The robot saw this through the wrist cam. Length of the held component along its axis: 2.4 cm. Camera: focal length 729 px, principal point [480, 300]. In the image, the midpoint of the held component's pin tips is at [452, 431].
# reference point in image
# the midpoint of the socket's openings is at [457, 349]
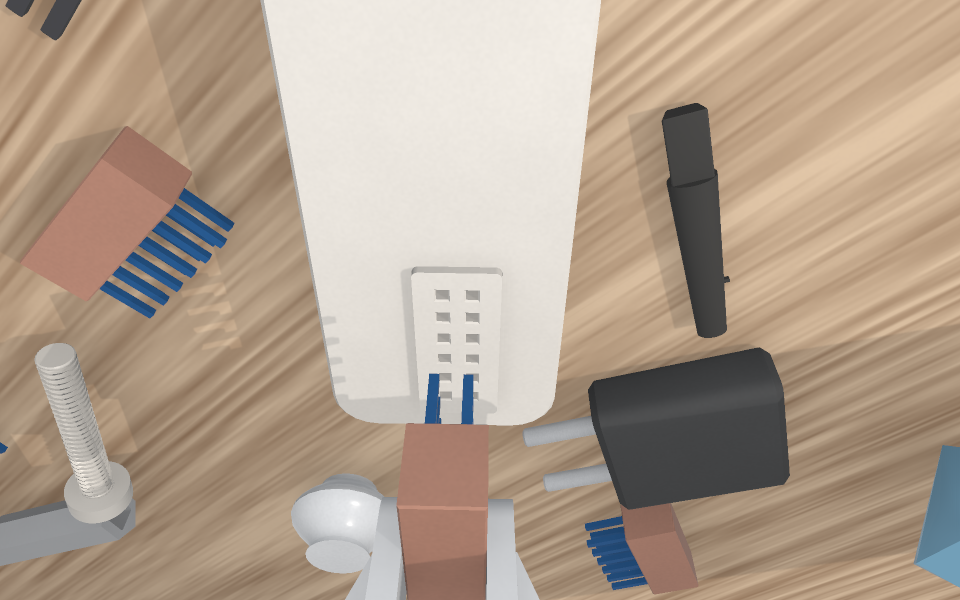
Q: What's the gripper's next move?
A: It's lined up and straight, so push it straight in.

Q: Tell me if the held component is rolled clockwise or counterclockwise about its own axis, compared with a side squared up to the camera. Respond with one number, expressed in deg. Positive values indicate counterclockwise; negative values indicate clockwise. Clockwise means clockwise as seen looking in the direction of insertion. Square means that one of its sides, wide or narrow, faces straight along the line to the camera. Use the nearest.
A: +3
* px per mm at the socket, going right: 5.6
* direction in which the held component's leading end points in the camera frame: [0.02, -0.66, 0.75]
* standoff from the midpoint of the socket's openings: 19 mm
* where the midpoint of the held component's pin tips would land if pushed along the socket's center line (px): [457, 349]
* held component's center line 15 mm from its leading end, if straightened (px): [448, 513]
